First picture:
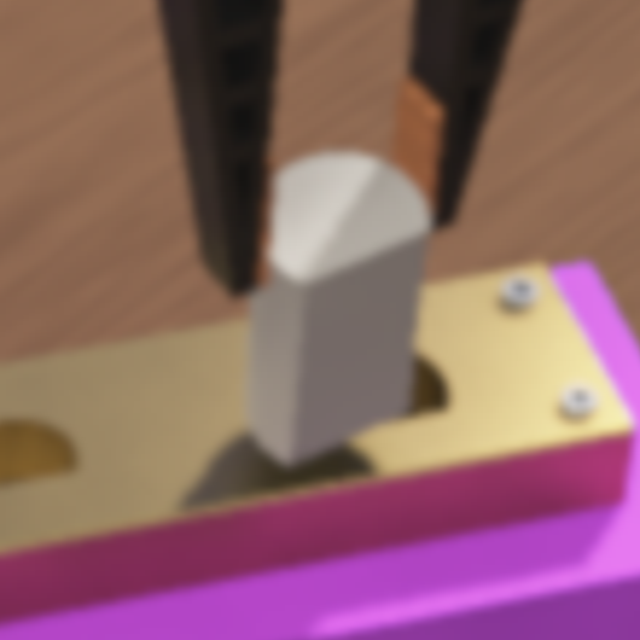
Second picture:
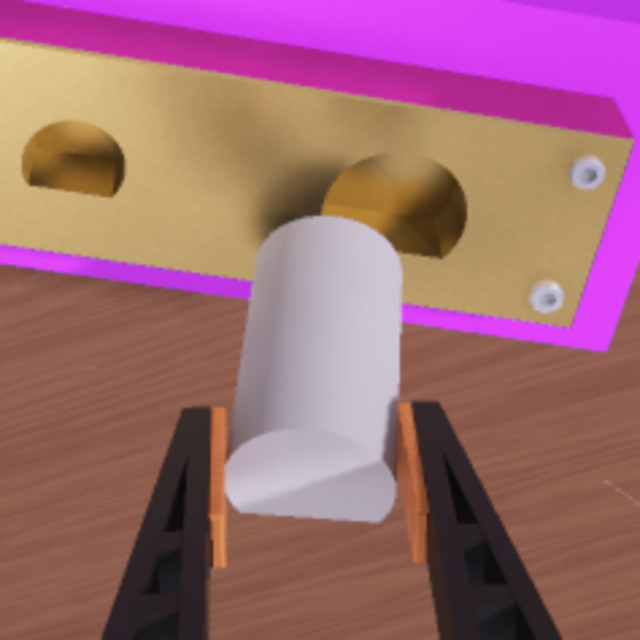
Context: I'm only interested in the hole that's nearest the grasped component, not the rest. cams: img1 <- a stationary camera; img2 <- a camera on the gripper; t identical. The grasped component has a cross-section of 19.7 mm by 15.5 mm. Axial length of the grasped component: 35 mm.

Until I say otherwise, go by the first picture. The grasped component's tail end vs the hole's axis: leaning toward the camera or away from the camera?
toward
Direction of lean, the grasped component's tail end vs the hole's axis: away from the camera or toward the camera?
toward
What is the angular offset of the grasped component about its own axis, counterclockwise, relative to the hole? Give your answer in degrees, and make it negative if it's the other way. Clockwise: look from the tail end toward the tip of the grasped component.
11
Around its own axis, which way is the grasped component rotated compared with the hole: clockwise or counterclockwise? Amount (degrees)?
11° counterclockwise
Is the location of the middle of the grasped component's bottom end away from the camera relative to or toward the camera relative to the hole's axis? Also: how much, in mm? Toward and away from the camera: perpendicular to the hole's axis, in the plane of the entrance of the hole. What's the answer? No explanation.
9.4 mm toward
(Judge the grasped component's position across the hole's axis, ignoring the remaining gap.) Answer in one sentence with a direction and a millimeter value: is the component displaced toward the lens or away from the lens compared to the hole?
It is displaced 9.4 mm toward the lens.
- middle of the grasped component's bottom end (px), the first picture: (326, 405)
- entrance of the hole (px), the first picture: (368, 392)
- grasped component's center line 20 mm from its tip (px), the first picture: (335, 301)
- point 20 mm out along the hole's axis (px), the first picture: (382, 265)
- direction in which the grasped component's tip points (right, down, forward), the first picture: [0.00, 0.47, 0.88]
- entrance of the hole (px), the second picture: (394, 215)
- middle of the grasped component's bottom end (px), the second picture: (328, 271)
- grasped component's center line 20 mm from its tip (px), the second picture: (318, 386)
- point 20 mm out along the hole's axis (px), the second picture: (410, 303)
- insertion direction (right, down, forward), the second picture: [-0.02, -0.41, 0.91]
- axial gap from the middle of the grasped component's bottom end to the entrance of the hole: 5.7 mm
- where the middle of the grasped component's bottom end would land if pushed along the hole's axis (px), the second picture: (326, 247)
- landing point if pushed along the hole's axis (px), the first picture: (322, 441)
